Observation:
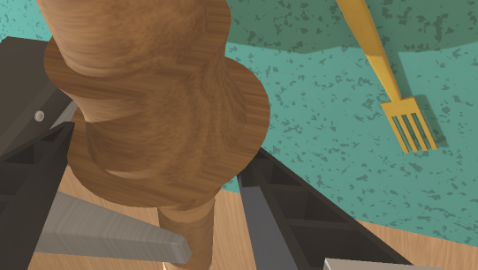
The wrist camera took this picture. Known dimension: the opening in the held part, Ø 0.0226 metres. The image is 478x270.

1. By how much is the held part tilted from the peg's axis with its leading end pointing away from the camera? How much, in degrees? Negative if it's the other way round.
-6

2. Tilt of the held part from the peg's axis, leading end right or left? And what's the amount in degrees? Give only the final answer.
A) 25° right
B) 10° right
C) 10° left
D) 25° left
B

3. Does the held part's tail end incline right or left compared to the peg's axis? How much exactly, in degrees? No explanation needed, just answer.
Left, 10°

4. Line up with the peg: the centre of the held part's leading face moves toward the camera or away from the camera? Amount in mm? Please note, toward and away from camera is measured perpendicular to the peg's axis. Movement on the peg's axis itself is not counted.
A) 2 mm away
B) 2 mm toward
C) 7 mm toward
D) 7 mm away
D
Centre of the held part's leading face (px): (182, 173)
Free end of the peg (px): (184, 191)
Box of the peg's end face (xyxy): [160, 171, 209, 214]
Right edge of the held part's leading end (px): (226, 166)
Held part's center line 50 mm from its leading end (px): (139, 46)
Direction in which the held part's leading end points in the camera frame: [0.25, 0.74, 0.63]
